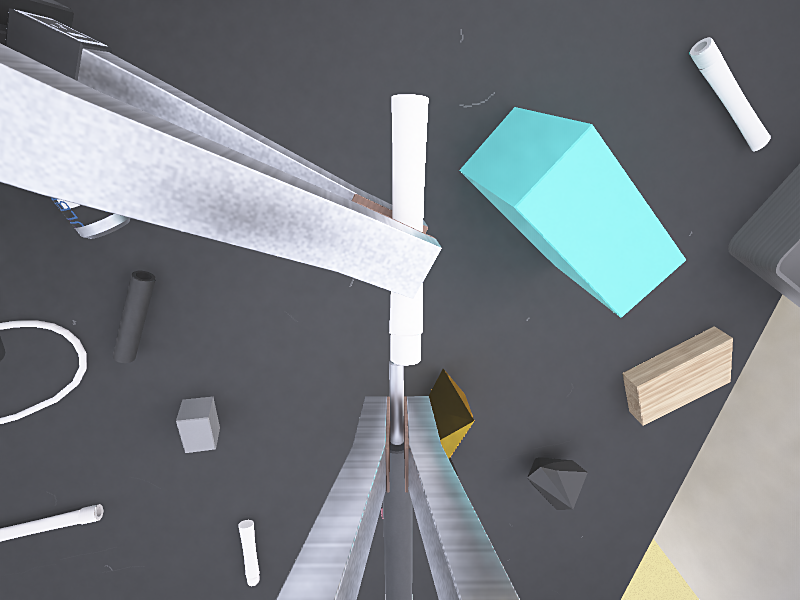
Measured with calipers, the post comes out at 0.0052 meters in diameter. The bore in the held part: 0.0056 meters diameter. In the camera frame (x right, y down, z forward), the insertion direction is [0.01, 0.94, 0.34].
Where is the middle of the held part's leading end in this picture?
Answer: (405,360)
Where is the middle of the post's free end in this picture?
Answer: (396,361)
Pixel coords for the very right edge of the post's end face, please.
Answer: (402,361)
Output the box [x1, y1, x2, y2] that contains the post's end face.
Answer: [390, 358, 402, 364]
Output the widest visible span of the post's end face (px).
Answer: 12 px
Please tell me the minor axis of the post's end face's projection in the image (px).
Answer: 6 px
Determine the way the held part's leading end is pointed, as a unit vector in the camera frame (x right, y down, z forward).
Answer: [-0.01, 0.98, 0.19]
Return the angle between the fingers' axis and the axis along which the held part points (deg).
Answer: 67 deg
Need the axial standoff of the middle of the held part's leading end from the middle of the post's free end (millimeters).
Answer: 3.1 mm
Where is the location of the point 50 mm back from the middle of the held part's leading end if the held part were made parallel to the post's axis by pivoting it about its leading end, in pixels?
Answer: (405,210)
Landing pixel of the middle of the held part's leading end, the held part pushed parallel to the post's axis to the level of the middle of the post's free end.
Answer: (405,368)
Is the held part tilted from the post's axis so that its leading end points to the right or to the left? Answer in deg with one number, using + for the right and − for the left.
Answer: -1
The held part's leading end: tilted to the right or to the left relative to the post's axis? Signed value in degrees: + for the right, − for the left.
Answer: -1
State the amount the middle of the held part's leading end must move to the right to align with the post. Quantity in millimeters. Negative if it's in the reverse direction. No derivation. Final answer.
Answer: -3.2
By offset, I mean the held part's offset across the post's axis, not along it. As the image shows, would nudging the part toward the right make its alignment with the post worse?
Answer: Yes
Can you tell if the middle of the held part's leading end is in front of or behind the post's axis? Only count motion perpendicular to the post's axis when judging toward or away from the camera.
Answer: in front
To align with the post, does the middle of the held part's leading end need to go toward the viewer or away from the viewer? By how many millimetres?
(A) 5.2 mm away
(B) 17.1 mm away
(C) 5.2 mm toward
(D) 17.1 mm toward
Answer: A
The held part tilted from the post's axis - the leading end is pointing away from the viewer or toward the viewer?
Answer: toward
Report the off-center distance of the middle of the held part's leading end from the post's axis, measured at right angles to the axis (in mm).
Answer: 6.1 mm
